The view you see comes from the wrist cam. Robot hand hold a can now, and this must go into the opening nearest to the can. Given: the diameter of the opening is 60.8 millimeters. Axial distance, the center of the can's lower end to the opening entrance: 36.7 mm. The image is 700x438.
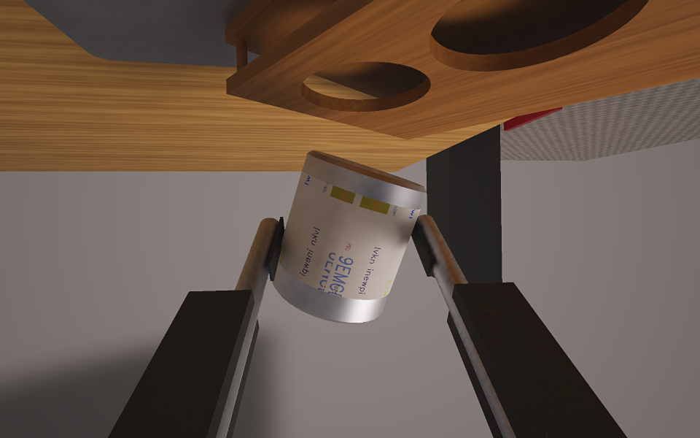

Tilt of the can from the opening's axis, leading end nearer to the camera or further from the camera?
Nearer
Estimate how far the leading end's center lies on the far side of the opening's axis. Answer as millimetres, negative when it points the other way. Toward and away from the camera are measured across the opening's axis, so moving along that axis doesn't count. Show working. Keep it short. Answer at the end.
Leading end at (368, 168), opening at (364, 91)
Gap along the axis ≈ 36.7 mm
Pushed straight in, it lands at (366, 88)
Its miss has a component of 3.2 px nearer to the camera
Scale that way ≈ 0.81 px/mm
Offset = 3.2 / 0.81 = 4.0 mm
=> -4.0
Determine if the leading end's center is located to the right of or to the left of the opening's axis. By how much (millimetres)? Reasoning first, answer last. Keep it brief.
Leading end at (368, 168), opening at (364, 91)
Gap along the axis ≈ 36.7 mm
Pushed straight in, it lands at (366, 88)
Its miss has a component of 2.0 px to the right
Scale that way ≈ 2.14 px/mm
Offset = 2.0 / 2.14 = 0.9 mm
=> Right, 0.9 mm
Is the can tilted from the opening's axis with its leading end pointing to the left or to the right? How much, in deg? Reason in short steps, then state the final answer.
Leading end at (368, 168)
50 mm back along its center line: (336, 265)
If it were straight, that would be at (370, 275)
The difference has a component of 34.8 px to the left
At about 2.08 px/mm, that's 34.8 / 2.08 = 16.7 mm
Its tail end leans asin(16.7 / 50) = 20° that way, so its leading end points to the right
=> Right, 20°
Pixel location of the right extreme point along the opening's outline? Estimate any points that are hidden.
(429, 89)
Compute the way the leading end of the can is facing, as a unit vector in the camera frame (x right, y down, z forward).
[0.31, -0.93, -0.19]
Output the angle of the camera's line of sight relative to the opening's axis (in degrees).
70°
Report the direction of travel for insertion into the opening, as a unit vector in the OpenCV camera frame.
[-0.02, -1.00, -0.01]
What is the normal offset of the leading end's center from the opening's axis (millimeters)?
4.1 mm
